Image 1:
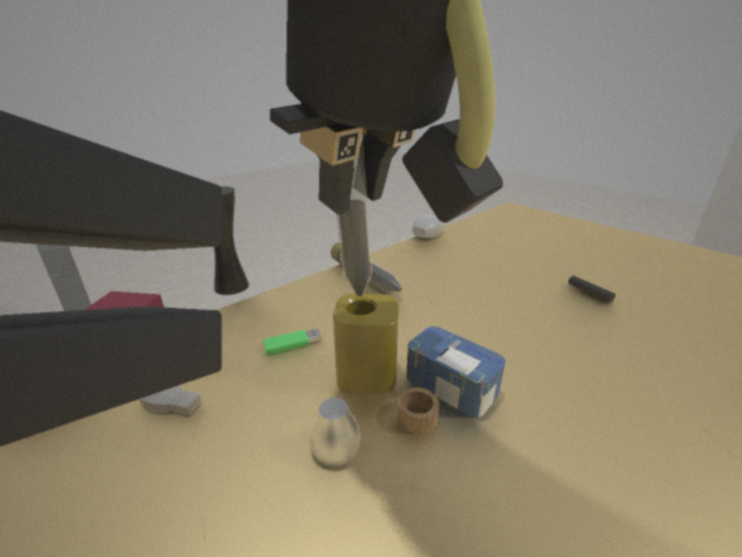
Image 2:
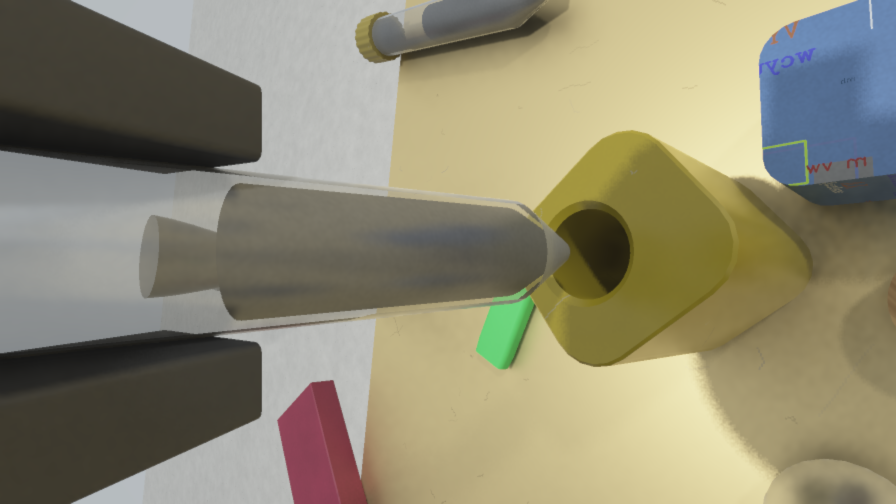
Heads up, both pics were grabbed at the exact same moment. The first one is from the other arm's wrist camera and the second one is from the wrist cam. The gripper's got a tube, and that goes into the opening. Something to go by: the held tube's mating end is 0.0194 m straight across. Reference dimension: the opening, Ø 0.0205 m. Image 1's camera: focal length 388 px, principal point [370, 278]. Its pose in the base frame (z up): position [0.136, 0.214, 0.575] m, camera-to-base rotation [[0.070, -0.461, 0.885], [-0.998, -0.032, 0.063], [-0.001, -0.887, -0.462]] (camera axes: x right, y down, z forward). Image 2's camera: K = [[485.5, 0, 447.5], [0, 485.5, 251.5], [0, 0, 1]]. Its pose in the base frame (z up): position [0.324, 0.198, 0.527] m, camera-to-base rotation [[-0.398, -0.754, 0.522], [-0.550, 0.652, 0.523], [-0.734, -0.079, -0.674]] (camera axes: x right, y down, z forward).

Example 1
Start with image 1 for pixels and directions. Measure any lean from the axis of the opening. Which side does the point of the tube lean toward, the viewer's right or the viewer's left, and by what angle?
The viewer's right, 4°
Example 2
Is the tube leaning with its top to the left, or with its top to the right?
Top to the left
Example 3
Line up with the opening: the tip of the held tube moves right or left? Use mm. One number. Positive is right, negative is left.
0.3
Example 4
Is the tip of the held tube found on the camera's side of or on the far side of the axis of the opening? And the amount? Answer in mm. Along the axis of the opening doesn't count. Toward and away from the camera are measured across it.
0.2 mm to the camera's side
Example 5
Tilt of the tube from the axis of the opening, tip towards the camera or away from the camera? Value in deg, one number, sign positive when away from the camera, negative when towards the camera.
3
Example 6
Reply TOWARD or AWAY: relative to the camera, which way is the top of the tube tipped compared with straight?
TOWARD
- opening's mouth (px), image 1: [360, 305]
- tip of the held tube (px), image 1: [359, 295]
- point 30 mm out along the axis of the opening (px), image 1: [359, 267]
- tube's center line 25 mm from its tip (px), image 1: [356, 263]
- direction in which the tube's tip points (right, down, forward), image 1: [0.06, 0.86, 0.50]
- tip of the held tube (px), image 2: [560, 251]
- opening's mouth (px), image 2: [582, 253]
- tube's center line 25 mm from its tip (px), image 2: [476, 251]
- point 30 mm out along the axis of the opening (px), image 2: [492, 240]
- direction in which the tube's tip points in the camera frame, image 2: [0.74, 0.00, 0.67]
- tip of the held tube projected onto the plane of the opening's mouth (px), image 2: [582, 255]
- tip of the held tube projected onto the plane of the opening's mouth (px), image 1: [360, 306]
